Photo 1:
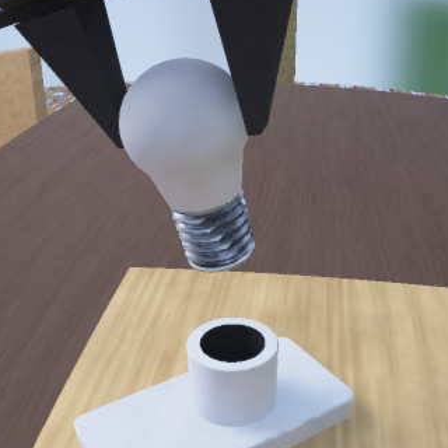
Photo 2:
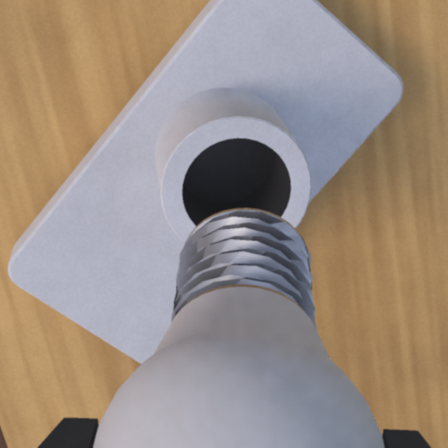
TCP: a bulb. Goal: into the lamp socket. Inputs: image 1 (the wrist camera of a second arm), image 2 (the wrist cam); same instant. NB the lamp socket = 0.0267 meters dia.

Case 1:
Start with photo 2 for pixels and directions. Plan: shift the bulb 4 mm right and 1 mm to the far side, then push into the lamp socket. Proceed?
No. Swing the bulb's back end 12 degrees right and 6 degrees to the near side, pivoting on its leading end. Then make that move, and guide it straight in.

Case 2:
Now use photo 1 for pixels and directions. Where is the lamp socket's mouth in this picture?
[232, 342]

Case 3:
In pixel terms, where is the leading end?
[221, 253]

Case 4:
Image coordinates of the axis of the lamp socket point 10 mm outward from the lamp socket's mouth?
[232, 321]

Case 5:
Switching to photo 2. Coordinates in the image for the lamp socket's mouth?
[237, 191]

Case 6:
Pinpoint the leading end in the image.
[245, 260]

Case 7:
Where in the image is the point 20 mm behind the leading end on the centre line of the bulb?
[243, 325]

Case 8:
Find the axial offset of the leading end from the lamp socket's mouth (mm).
39

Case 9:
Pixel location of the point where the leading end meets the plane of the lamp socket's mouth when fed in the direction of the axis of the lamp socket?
[221, 190]

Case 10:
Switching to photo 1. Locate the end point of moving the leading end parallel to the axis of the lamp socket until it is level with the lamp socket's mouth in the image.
[223, 340]

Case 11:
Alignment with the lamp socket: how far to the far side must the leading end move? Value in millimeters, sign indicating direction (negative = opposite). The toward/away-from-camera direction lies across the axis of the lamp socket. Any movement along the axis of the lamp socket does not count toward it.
-1

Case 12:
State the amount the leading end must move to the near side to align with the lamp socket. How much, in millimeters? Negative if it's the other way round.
1

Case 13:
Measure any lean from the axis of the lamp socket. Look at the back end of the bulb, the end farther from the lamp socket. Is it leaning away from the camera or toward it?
Toward it

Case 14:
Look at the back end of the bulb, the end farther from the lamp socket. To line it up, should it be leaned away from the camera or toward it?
Away
